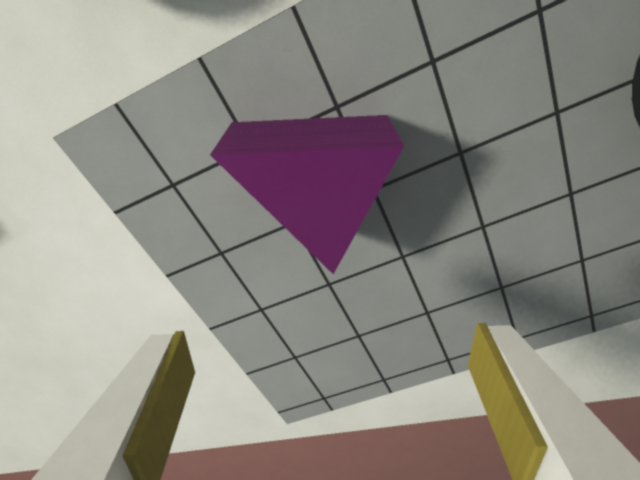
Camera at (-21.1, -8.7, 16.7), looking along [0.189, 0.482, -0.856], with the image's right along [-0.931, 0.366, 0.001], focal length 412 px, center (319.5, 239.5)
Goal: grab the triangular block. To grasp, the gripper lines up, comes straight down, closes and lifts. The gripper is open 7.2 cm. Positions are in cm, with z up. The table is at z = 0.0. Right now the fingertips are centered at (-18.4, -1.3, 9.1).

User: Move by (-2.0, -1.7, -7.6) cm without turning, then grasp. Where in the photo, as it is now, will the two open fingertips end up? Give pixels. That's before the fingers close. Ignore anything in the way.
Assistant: (264, 160) and (451, 154)

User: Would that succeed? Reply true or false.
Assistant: false

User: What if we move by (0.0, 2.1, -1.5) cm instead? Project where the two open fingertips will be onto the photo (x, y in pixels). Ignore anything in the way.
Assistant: (237, 359) and (468, 353)

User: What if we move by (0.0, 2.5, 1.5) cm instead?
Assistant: (225, 459) and (508, 454)
